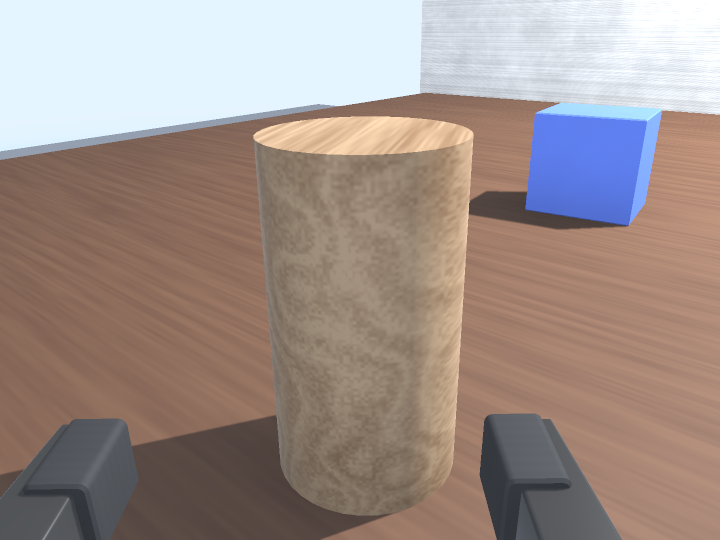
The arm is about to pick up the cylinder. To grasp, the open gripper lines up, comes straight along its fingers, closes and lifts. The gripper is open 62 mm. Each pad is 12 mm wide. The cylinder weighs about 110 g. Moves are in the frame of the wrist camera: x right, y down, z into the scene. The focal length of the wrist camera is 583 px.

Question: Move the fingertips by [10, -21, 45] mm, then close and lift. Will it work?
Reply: Yes.

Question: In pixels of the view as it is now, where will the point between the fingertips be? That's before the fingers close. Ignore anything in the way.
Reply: [363, 313]

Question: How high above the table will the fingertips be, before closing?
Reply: 48 mm
